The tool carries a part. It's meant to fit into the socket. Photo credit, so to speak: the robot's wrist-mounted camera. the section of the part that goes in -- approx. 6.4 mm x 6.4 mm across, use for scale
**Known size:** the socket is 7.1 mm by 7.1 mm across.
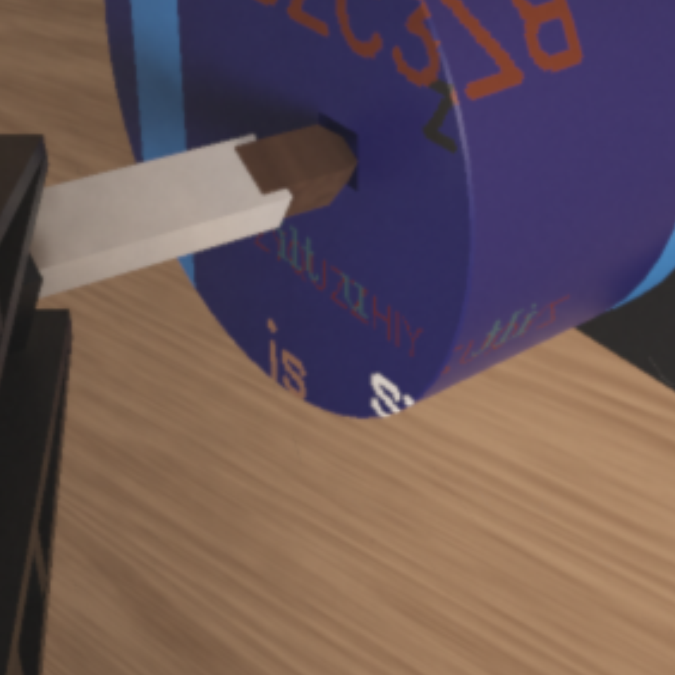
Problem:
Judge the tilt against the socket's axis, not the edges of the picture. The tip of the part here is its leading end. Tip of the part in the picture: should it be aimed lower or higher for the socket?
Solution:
higher

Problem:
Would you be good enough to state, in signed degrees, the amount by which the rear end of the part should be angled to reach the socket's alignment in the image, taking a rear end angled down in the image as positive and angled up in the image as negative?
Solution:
+3°

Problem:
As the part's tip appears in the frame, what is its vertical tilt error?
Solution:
Tip tilted down

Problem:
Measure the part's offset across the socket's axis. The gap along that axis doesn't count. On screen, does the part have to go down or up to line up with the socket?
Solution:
Up

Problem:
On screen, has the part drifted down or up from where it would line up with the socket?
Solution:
Down

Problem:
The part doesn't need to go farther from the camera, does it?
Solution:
Yes, it does.

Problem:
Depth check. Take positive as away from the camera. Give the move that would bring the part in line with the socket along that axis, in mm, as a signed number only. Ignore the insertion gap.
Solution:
+1.4

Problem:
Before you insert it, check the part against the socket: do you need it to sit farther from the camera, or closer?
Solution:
Farther

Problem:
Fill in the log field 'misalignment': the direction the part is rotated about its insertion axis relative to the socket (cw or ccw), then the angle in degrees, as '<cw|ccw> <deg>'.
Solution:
cw 28

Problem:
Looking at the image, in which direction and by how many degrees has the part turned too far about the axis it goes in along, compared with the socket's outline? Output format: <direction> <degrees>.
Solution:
clockwise 28
